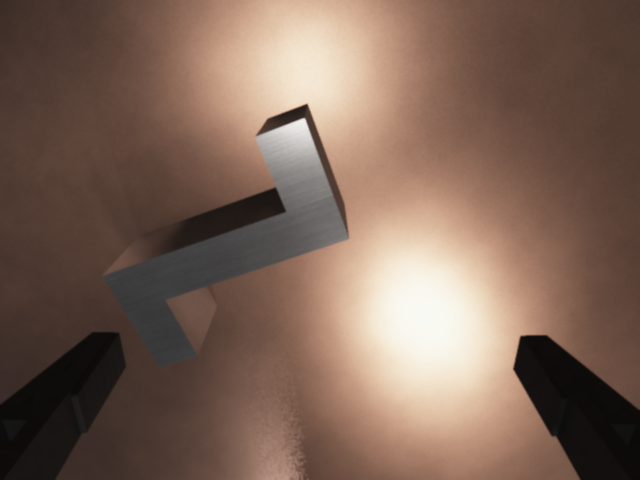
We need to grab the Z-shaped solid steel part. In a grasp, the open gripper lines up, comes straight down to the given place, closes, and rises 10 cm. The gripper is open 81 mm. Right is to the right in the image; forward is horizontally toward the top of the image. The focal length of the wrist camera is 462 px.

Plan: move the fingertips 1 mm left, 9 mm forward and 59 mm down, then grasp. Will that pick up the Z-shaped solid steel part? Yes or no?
No

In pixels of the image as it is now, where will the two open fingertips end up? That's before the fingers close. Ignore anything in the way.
(188, 211) and (446, 212)

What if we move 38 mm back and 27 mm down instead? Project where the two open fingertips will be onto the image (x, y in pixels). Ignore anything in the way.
(181, 398) and (458, 400)

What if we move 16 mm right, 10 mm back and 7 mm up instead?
(197, 412) and (600, 415)

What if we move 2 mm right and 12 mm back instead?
(144, 394) and (517, 397)

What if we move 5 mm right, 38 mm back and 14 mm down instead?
(185, 432) and (489, 434)

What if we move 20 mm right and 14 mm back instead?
(225, 403) and (595, 405)

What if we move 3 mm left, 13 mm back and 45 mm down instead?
(178, 293) and (442, 295)
